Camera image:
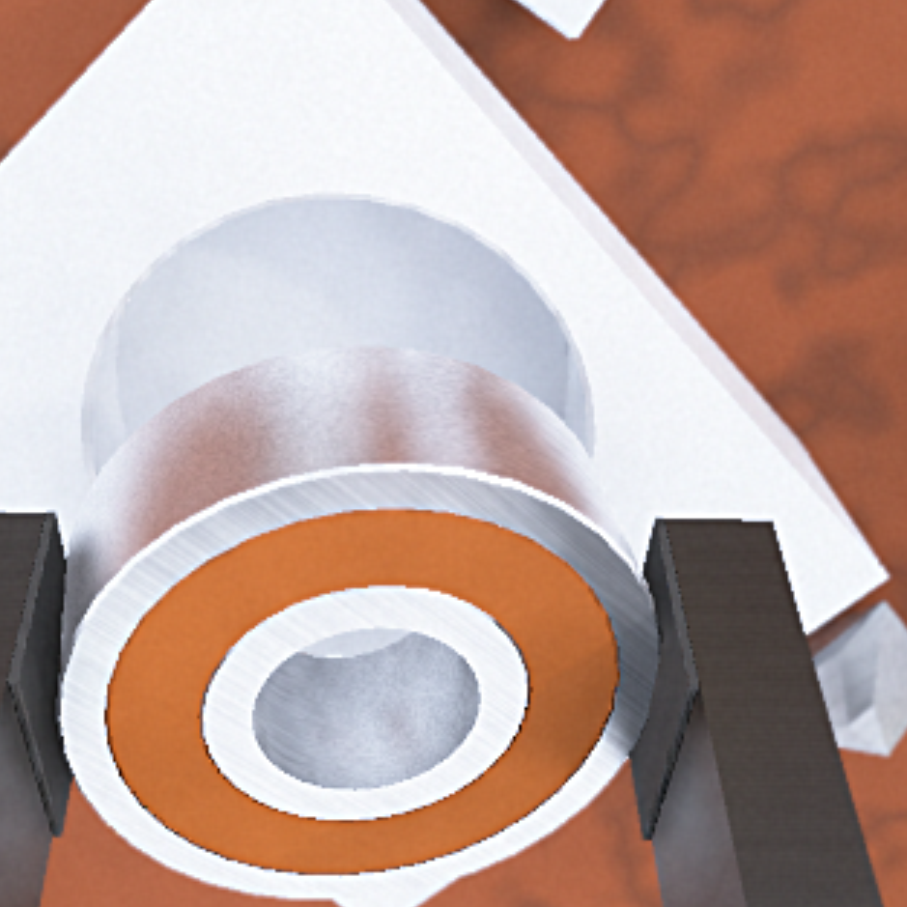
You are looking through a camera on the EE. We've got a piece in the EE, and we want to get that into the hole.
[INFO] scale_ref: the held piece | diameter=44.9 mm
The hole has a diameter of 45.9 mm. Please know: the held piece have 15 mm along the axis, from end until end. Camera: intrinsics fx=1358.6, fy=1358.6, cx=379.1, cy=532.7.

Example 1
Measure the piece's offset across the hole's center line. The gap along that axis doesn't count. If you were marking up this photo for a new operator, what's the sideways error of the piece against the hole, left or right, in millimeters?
Right, 1.2 mm
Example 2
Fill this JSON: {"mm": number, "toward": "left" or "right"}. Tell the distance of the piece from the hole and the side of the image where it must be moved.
{"mm": 1.2, "toward": "left"}
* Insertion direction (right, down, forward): [0.00, -0.47, 0.88]
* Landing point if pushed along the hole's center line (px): (348, 491)
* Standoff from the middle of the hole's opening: 16.8 mm
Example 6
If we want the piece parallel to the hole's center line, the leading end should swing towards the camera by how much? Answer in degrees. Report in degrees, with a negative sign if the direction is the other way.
-10.3
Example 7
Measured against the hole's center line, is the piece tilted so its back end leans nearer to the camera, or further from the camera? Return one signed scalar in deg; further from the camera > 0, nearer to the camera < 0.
10.3
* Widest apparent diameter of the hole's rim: 500 px
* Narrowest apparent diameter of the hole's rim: 455 px
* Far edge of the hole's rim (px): (326, 657)
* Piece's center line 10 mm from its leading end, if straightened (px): (341, 648)
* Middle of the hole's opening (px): (338, 449)
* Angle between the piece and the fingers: 10.5°
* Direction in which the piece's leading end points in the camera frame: [-0.13, -0.62, 0.77]
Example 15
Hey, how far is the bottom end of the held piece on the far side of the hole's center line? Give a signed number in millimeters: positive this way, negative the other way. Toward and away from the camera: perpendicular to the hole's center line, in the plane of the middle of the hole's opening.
4.3
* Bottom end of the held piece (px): (344, 582)
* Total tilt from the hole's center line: 13.3°
